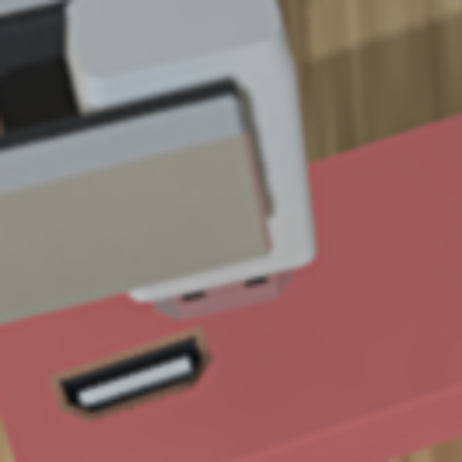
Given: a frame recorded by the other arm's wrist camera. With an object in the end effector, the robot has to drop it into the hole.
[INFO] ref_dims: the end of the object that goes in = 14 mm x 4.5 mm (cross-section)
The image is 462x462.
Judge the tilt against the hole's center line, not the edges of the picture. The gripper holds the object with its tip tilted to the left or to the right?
The tip is tilted to the left.
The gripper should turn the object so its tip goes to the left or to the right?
So the tip goes to the right.
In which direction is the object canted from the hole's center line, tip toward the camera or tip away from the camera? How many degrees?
0°
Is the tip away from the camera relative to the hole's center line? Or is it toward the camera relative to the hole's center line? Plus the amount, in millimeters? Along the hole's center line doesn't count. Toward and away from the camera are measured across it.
2 mm away
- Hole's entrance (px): [133, 377]
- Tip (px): [224, 291]
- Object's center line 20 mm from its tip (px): [204, 181]
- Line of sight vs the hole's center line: 29°
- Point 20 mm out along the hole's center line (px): [100, 279]
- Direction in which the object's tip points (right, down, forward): [0.02, 0.44, 0.90]
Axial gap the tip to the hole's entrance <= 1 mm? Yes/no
No
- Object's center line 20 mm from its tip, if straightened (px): [197, 184]
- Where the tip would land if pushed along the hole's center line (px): [233, 328]
